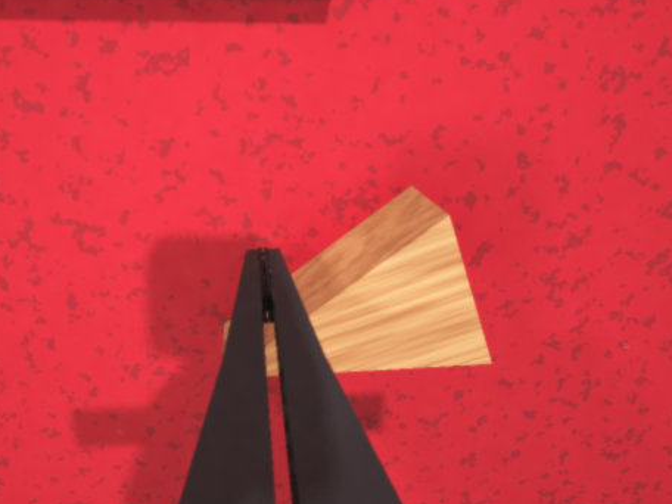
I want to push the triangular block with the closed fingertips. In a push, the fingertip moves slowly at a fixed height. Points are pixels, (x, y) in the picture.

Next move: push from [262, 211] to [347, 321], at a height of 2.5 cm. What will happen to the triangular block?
It slides, and turns counterclockwise by about 20° (seen from above).
